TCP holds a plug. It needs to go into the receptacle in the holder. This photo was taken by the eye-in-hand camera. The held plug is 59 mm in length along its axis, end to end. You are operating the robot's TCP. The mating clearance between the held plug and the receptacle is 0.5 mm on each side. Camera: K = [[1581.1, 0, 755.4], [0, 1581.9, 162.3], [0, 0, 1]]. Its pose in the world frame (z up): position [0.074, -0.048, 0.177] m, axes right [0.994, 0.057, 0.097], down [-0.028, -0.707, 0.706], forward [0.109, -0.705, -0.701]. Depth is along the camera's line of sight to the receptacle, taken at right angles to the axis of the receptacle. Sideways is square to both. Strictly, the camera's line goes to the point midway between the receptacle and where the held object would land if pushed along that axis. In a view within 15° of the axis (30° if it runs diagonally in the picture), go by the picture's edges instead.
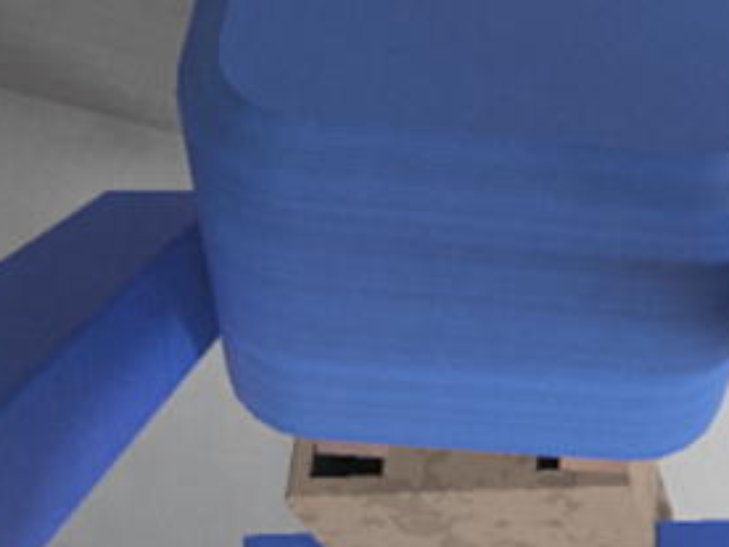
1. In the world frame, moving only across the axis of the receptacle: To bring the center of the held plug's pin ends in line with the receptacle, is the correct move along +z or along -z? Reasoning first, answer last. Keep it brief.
Move right ≈ -1.4 mm, along [0.88, 0.22, -0.43]
Move farther from the camera ≈ 2.8 mm, along [-0.46, 0.11, -0.88]
z: -1.4 × -0.43 + 2.8 × -0.88 = -1.9 mm
Final answer: -z
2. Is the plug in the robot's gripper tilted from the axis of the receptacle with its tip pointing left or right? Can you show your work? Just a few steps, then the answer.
Tip at [476, 445]
50 mm back along its center line: [502, 119]
If it were straight, that would be at [311, 151]
The difference has a component of 181.9 px right
At about 15.04 px/mm, that's 181.9 / 15.04 = 12.1 mm
Its tail end leans asin(12.1 / 50) = 14° that way, so its tip points left
Final answer: Left
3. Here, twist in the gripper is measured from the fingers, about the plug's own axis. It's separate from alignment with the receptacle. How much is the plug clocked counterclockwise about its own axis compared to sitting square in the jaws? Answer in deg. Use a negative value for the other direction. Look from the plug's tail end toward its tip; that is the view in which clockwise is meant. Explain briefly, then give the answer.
Across its tip, its midline runs from [320, 434] to [627, 456]
Square in the fingers, that would run from [320, 434] to [627, 456]
So it's rolled about 0°
Final answer: 0
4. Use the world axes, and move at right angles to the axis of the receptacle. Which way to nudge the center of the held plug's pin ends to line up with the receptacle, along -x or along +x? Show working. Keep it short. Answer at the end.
Move right ≈ -1.4 mm, along [0.88, 0.22, -0.43]
Move farther from the camera ≈ 2.8 mm, along [-0.46, 0.11, -0.88]
x: -1.4 × 0.88 + 2.8 × -0.46 = -2.5 mm
Final answer: -x
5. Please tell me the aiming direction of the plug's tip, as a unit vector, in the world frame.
[-0.11, -0.98, -0.16]
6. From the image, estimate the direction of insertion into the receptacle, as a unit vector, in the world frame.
[0.15, -0.97, -0.20]
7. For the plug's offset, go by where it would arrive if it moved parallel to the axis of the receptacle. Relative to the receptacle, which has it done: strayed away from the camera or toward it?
toward
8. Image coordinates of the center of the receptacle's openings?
[461, 449]
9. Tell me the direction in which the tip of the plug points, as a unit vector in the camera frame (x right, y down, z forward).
[-0.18, 0.59, 0.79]
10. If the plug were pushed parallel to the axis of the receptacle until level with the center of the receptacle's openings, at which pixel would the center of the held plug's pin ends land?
[486, 464]
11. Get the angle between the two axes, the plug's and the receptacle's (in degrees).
15°
